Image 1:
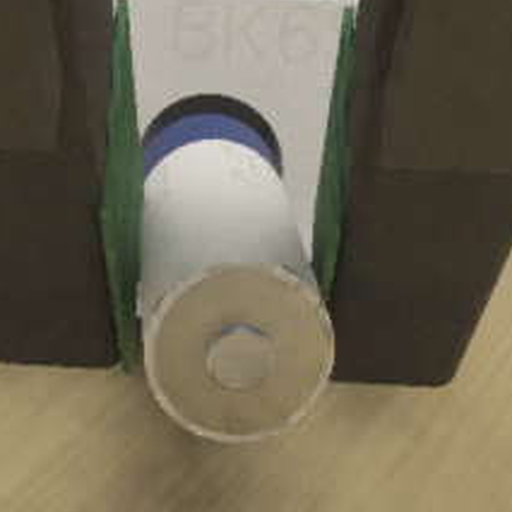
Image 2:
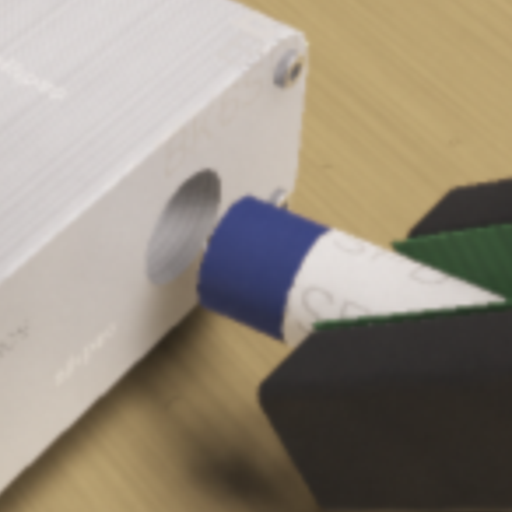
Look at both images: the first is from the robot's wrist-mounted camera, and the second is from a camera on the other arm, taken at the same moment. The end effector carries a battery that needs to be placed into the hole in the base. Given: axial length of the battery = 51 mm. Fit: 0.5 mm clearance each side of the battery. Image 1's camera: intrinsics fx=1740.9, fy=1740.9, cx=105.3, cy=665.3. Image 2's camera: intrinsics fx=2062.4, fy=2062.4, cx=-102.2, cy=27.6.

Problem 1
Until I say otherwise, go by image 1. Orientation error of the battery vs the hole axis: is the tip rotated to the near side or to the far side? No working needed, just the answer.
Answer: far side

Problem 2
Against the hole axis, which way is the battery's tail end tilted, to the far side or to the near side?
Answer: near side

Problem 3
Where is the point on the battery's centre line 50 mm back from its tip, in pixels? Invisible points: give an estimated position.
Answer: [239, 355]

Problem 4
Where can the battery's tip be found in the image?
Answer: [205, 186]

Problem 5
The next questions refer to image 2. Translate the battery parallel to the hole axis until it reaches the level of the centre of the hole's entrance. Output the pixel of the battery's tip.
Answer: [183, 227]

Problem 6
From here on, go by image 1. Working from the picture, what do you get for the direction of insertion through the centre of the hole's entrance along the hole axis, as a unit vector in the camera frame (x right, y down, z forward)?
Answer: [0.09, -0.51, 0.85]

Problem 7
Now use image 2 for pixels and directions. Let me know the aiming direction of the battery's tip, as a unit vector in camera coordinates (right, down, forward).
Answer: [-0.80, -0.32, 0.51]

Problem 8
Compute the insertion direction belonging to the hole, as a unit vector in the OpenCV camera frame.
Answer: [-0.74, -0.39, 0.55]

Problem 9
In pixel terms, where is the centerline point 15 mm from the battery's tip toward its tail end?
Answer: [342, 300]

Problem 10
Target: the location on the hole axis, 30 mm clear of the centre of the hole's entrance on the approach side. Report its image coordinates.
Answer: [404, 347]

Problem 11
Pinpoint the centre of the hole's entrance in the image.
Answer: [183, 227]

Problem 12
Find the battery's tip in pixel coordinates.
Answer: [225, 250]

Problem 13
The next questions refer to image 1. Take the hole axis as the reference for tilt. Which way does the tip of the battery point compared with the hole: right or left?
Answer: Left

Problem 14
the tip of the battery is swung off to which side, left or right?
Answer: left

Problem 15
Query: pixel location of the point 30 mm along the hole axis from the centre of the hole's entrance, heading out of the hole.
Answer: [194, 260]

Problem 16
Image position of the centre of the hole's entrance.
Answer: [208, 169]

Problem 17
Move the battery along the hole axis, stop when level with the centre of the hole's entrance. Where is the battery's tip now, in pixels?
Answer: [208, 170]
